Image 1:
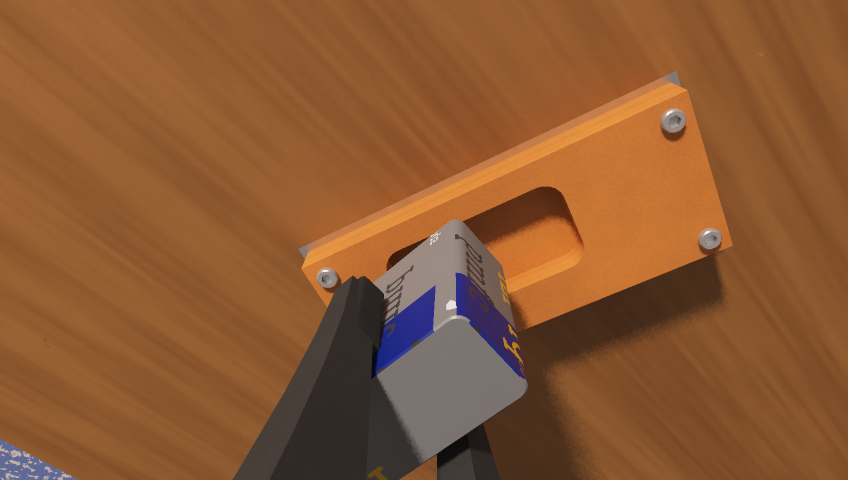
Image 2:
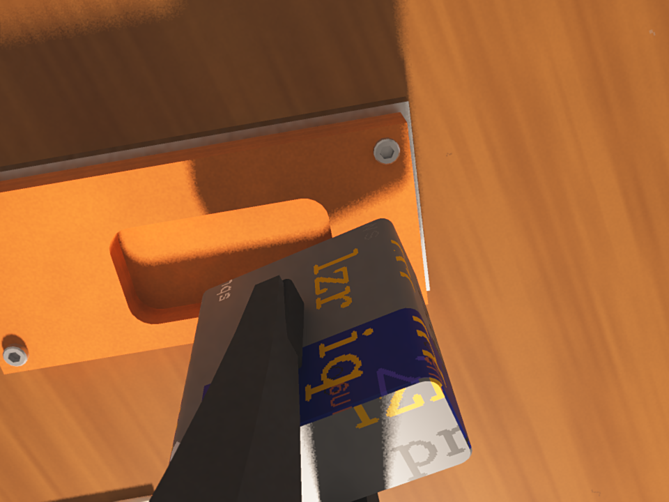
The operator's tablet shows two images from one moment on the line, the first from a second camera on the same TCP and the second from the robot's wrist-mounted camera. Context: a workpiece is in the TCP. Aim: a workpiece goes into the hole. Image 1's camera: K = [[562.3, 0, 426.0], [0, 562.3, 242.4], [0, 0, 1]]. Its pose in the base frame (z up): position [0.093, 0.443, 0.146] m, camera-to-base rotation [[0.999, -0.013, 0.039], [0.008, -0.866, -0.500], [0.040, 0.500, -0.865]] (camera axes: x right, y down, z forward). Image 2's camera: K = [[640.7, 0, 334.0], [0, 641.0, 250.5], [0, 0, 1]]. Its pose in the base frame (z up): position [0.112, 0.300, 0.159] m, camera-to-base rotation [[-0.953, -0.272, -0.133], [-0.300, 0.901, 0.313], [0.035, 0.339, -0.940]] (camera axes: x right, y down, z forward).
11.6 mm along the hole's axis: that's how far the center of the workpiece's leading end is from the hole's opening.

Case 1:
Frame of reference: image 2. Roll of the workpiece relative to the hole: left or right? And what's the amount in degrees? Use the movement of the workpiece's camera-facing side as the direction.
left, 15 deg

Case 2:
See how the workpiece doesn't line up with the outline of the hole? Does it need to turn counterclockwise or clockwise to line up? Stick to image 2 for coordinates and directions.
clockwise

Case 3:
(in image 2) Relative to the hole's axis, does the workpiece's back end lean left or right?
right

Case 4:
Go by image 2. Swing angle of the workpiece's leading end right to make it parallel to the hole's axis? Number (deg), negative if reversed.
2

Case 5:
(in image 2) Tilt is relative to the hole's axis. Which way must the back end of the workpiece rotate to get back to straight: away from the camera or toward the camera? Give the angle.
Toward the camera, 5°

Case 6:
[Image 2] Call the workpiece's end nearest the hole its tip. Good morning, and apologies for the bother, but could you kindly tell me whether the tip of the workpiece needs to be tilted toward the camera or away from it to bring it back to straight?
Away

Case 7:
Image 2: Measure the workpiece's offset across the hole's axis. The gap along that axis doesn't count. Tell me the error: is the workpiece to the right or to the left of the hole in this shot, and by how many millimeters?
To the right, 20.2 millimeters

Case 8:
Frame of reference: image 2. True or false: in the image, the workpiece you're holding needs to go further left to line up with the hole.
True
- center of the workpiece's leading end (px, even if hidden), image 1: (414, 296)
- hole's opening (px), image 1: (484, 259)
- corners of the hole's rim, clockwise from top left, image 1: (378, 259), (556, 178), (590, 259), (421, 330)
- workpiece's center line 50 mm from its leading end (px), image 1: (397, 416)
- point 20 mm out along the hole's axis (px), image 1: (492, 296)
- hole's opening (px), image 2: (226, 263)
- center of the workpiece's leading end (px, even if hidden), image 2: (310, 288)
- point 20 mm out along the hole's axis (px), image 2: (216, 304)
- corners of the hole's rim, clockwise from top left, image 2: (102, 232), (324, 194), (342, 293), (135, 327)
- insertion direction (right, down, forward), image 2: [-0.05, -0.42, 0.91]
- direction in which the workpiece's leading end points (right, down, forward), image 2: [-0.06, -0.50, 0.86]
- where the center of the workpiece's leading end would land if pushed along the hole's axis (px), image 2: (309, 266)
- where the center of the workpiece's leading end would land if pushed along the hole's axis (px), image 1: (415, 275)

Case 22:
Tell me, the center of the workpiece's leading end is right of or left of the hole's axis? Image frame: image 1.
left
